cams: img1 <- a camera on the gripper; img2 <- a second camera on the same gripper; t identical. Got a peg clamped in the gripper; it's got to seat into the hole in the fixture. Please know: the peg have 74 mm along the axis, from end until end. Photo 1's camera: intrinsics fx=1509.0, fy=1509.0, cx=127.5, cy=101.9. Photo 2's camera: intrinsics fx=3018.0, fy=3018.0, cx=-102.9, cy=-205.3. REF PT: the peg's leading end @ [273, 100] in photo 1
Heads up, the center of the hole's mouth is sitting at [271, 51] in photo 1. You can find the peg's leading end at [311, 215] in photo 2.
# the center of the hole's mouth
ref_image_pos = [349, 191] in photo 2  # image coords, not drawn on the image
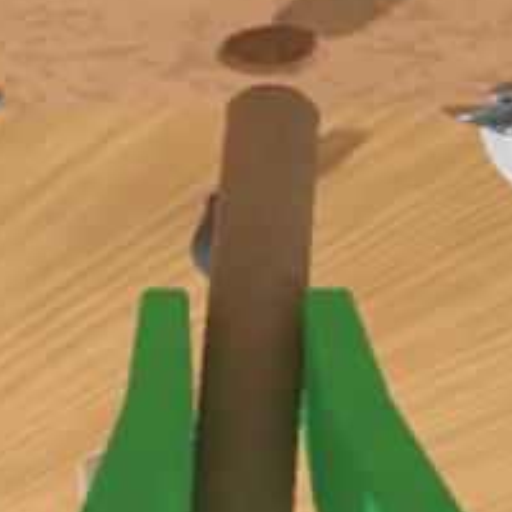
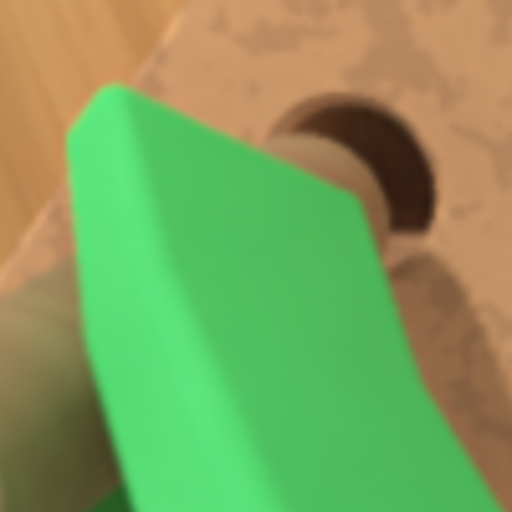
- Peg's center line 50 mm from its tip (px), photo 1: [243, 473]
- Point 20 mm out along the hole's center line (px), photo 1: [278, 188]
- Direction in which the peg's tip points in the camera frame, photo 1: [0.11, -0.88, 0.46]
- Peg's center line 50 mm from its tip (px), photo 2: [52, 395]
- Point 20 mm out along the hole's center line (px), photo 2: [239, 266]
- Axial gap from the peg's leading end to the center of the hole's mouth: 7.2 mm
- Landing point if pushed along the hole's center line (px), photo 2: [349, 189]
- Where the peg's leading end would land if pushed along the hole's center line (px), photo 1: [271, 51]
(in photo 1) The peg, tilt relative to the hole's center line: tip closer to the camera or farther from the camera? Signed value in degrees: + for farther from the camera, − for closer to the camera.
3
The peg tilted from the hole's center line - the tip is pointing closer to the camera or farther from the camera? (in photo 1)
Farther
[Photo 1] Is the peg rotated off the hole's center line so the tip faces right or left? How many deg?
Right, 6°
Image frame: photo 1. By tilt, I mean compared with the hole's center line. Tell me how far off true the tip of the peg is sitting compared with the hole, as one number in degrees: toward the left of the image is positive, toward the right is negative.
-6°
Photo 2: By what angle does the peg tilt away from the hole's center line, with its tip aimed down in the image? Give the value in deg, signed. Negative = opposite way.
4
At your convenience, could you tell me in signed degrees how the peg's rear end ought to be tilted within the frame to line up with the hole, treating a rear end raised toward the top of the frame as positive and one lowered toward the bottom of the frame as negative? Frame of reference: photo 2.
-4°
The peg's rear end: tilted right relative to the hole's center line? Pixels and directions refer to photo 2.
Yes
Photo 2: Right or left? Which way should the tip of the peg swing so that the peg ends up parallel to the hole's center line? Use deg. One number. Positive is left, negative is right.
-5
